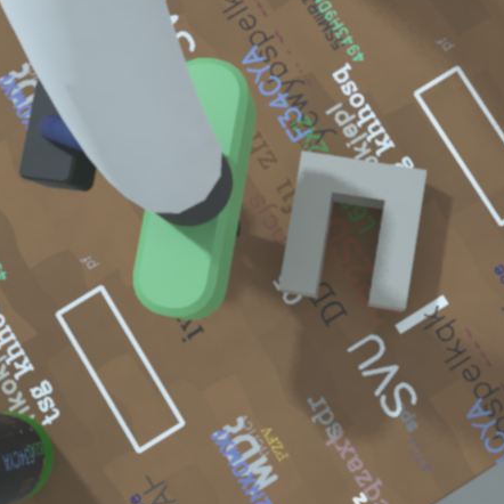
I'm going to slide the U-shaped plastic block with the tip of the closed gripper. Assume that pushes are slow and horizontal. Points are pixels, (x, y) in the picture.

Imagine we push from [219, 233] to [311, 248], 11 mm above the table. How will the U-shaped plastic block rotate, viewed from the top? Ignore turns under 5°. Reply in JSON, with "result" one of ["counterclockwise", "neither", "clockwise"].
{"result": "counterclockwise"}

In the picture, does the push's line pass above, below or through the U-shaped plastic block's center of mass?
Below it

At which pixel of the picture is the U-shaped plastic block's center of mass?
[354, 224]

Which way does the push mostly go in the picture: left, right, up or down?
right
